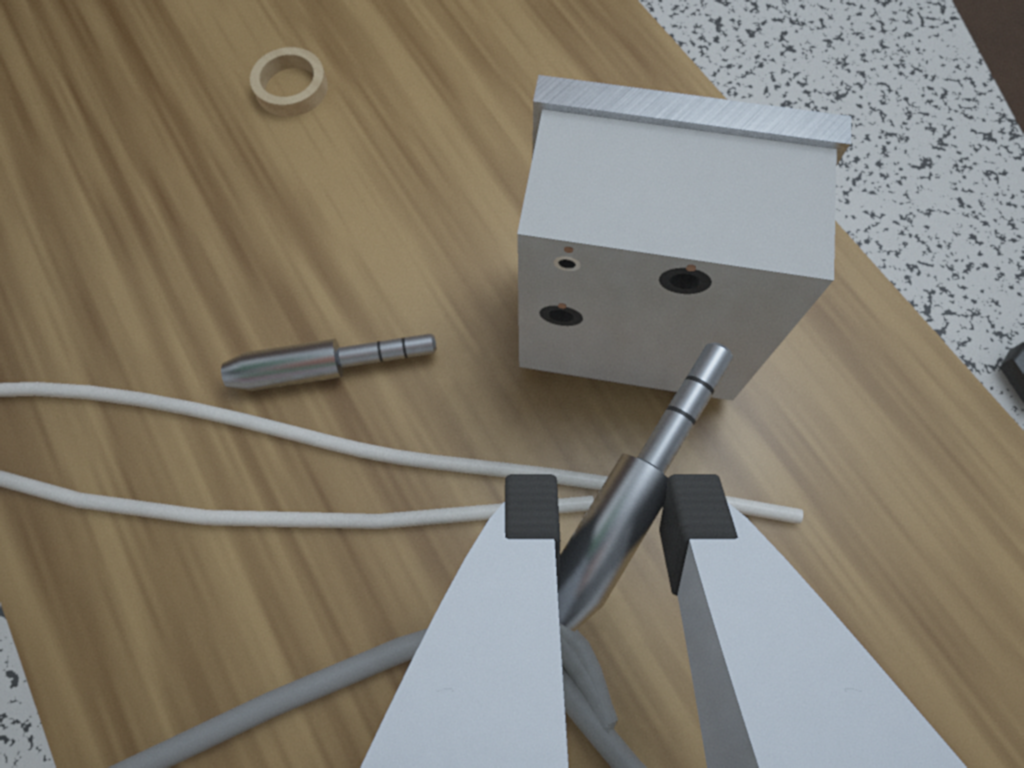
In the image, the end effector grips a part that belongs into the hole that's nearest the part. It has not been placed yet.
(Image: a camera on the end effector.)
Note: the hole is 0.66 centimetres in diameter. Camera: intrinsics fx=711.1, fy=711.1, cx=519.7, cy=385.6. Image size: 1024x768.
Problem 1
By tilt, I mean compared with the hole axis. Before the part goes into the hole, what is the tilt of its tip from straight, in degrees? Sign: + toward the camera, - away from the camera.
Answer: +2°

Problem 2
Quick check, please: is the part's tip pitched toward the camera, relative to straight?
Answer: Yes

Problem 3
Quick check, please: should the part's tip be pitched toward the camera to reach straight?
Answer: No

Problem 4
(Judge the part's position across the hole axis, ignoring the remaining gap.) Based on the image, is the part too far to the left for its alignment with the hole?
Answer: No

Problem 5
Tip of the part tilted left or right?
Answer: Right

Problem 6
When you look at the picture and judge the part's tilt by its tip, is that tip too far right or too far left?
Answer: The tip is too far right.

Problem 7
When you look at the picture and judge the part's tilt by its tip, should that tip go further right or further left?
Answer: The tip should go further left.
